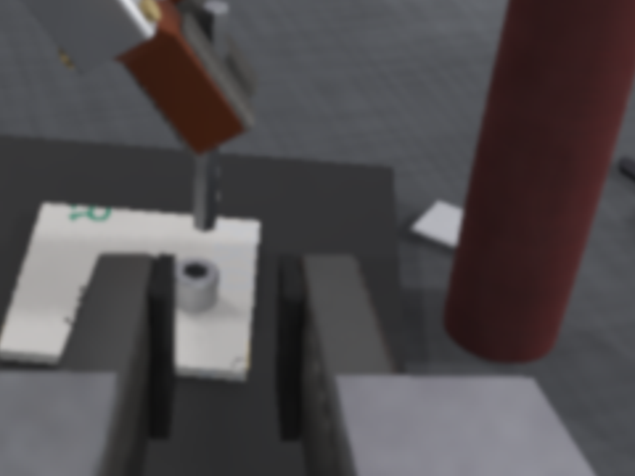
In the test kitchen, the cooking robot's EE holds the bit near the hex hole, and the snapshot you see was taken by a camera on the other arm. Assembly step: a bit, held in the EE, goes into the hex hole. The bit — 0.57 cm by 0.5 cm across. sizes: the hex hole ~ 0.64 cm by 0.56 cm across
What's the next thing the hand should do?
Move the bit 1.5 mm left and 1.7 mm to the near side. Then guide it straight in.
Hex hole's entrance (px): x=195, y=270
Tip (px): x=204, y=226
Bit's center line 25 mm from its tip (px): x=209, y=127
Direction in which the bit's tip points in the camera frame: [-0.04, 0.79, 0.62]
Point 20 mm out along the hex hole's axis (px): x=199, y=197
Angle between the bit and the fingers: 35°
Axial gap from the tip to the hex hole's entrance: 11.1 mm
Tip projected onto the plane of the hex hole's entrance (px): x=202, y=266
